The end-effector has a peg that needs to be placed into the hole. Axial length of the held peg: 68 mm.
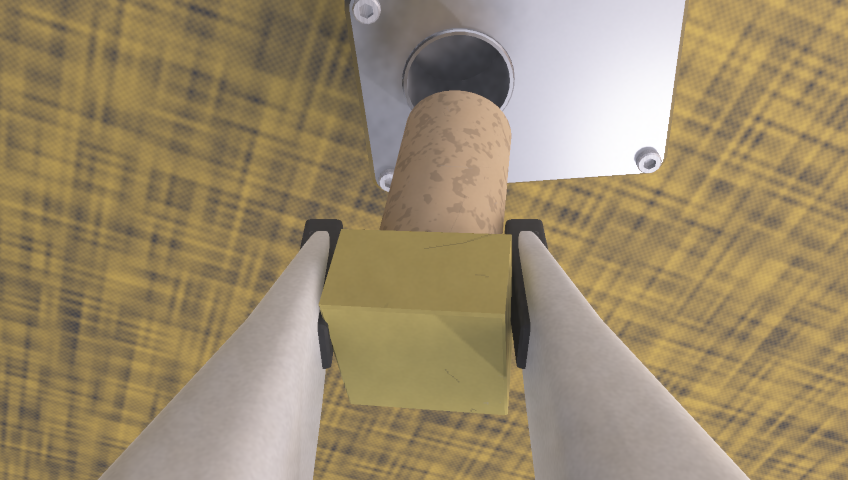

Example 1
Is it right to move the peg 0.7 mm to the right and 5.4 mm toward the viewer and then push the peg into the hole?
Not yet. Tilt the peg's back end 9° to the right and 7° toward the viewer, pivoting on its tip. Then make that move, and guide it straight in.

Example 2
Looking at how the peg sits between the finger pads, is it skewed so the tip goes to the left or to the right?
Right

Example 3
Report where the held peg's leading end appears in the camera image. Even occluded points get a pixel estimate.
(458, 129)

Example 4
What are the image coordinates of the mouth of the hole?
(458, 84)

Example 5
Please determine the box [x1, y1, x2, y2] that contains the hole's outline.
[407, 35, 509, 129]

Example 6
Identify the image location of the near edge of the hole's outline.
(454, 35)

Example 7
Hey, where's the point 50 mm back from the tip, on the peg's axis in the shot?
(432, 287)

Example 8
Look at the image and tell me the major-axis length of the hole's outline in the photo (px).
103 px

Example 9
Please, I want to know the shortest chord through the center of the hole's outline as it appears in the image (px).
93 px

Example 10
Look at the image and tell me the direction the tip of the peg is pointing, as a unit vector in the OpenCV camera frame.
[0.14, -0.72, 0.68]

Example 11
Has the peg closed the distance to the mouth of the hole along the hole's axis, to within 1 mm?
No

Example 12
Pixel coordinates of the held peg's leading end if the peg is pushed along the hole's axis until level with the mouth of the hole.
(457, 103)

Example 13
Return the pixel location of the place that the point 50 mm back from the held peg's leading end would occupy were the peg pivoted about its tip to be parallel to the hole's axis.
(468, 263)

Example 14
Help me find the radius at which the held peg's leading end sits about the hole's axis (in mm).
5.4 mm

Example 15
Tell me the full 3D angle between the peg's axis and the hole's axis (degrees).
11°
